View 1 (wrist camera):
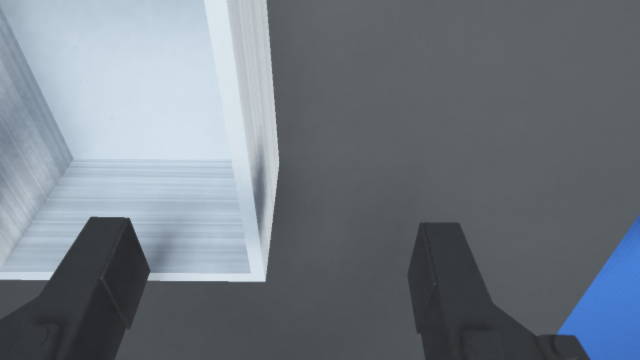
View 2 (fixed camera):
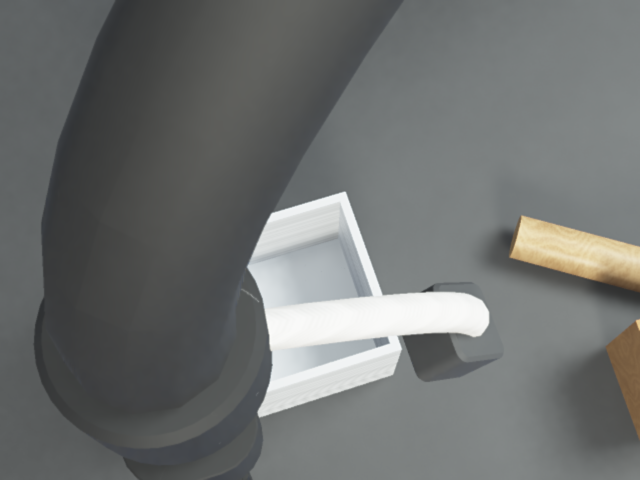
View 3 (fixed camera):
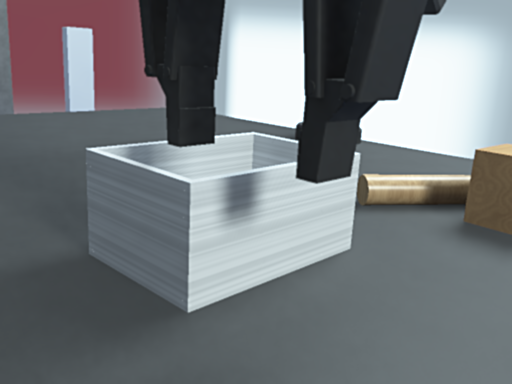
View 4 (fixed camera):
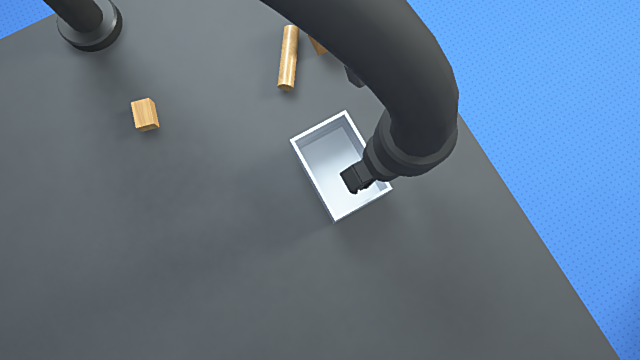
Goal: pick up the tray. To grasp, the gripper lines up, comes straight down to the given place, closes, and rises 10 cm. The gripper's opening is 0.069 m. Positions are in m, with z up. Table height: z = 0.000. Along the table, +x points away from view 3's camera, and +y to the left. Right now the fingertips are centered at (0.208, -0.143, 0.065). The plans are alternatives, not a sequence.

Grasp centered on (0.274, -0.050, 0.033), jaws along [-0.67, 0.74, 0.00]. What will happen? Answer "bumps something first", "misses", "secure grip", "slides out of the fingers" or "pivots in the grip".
misses

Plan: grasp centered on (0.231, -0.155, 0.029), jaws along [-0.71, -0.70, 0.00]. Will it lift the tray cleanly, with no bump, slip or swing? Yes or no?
Yes

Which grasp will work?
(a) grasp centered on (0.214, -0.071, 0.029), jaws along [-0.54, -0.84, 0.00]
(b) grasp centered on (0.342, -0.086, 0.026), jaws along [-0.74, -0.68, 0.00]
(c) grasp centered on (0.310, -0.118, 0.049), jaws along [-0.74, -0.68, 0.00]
(c)

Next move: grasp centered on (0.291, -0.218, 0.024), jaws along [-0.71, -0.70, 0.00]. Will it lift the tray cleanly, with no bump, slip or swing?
No.
